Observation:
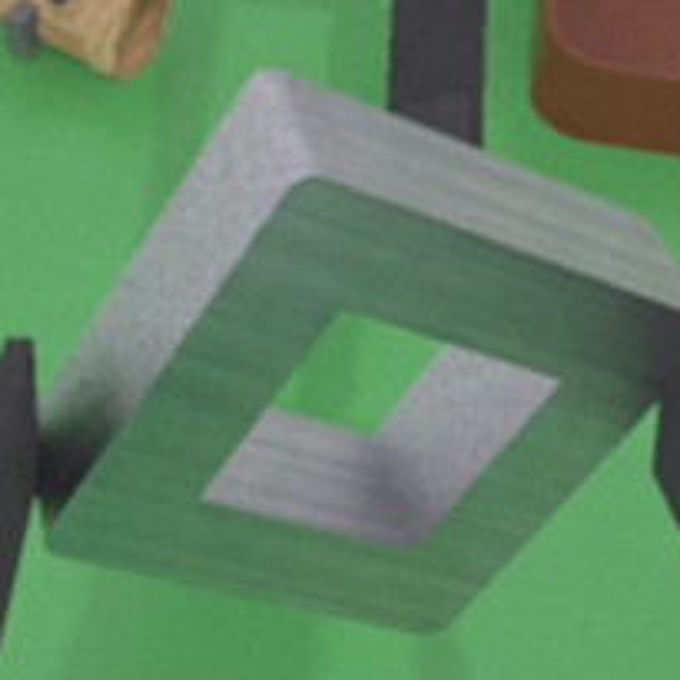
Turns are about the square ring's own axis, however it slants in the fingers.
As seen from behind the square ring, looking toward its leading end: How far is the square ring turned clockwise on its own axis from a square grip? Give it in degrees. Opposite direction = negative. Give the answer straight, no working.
31
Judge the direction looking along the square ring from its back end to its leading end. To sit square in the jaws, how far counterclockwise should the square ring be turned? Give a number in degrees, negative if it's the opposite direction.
31
